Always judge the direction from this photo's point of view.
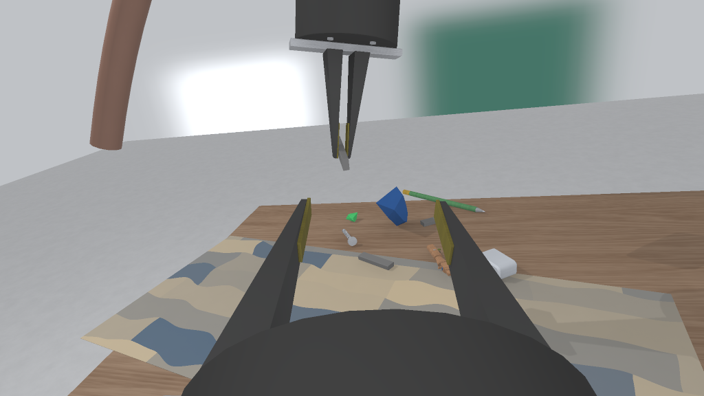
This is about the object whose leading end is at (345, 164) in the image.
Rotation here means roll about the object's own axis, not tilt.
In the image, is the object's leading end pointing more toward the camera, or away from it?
toward
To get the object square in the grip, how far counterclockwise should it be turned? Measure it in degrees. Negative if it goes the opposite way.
-12
